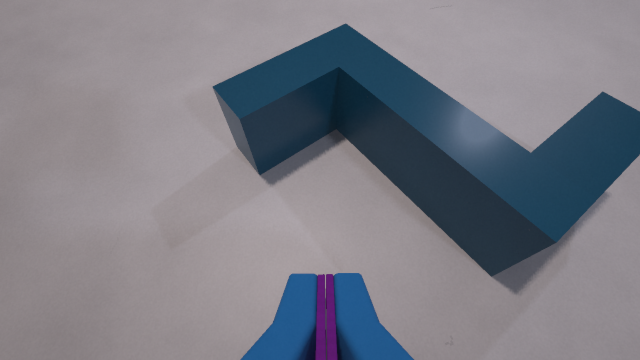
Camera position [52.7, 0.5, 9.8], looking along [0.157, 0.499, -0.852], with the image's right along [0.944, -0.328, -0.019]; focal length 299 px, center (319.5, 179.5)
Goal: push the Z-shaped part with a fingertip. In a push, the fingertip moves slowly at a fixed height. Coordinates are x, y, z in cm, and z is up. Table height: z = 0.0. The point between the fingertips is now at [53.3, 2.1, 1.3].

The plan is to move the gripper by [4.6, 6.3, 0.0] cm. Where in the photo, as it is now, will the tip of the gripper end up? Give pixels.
[379, 95]

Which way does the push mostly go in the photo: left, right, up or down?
up

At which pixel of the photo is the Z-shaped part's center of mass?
[411, 138]

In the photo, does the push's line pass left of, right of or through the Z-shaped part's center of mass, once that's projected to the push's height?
Left of it

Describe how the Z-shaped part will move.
It slides, and turns clockwise by about 15° (seen from above).

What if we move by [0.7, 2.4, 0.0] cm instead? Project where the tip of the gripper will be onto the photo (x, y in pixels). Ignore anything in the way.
[321, 208]

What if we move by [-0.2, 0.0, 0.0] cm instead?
[317, 295]
